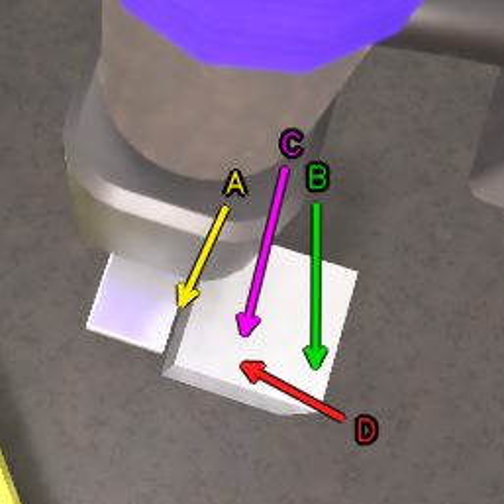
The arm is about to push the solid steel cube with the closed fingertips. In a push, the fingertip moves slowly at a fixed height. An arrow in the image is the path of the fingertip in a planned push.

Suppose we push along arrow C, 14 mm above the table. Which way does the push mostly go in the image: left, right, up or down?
down

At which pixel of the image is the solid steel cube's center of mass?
[251, 327]

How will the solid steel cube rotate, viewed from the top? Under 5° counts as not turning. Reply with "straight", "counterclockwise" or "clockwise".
straight
